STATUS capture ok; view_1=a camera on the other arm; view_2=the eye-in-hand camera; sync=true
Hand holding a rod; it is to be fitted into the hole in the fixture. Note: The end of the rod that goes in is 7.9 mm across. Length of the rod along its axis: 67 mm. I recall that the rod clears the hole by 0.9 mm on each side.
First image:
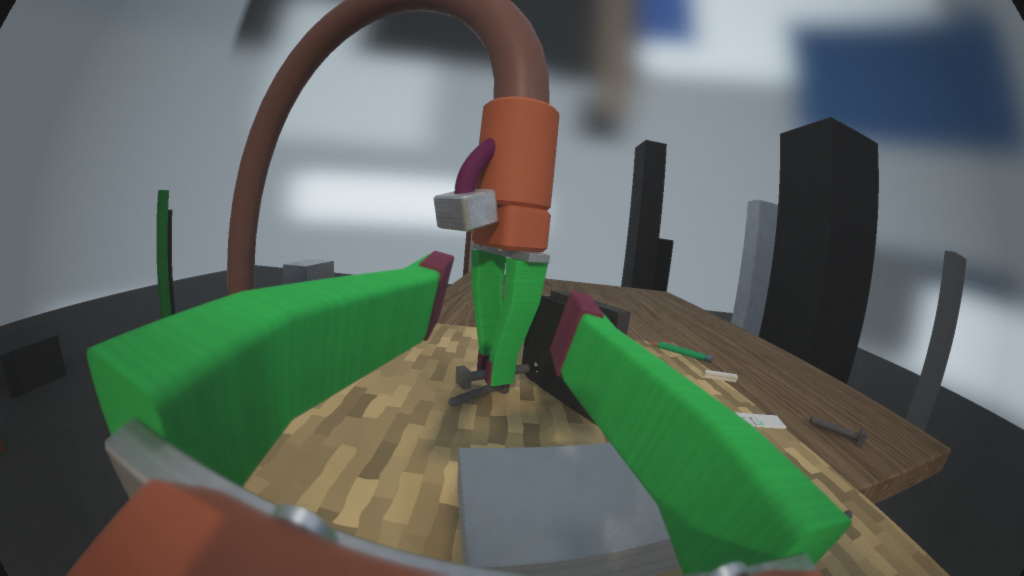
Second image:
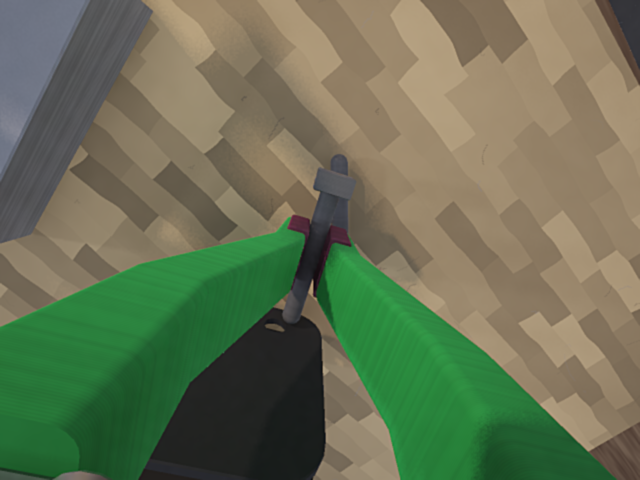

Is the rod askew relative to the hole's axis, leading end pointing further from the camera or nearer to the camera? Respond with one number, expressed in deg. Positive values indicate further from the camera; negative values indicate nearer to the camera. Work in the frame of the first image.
-0.8
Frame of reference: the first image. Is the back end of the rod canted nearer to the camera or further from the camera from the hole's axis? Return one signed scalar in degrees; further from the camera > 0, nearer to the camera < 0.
0.8
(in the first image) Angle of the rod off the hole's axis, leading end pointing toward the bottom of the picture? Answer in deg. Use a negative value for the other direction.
-0.4
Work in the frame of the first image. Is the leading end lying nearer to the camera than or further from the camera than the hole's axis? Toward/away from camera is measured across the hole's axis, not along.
further
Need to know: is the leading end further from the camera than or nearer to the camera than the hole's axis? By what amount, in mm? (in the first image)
5.9 mm further
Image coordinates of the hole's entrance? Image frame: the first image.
(534, 367)
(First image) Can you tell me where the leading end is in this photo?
(529, 367)
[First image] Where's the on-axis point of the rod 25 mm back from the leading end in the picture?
(504, 371)
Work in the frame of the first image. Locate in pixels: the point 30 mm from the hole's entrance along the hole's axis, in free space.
(505, 371)
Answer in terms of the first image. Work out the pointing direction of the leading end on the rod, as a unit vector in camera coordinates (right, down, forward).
[0.86, -0.02, 0.52]
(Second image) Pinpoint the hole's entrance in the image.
(275, 325)
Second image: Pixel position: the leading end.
(289, 322)
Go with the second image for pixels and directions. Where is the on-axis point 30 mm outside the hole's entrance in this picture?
(294, 262)
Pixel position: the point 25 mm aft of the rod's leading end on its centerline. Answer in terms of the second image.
(305, 271)
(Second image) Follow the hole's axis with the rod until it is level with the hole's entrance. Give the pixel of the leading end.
(288, 325)
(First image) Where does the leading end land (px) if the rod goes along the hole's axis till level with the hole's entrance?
(531, 367)
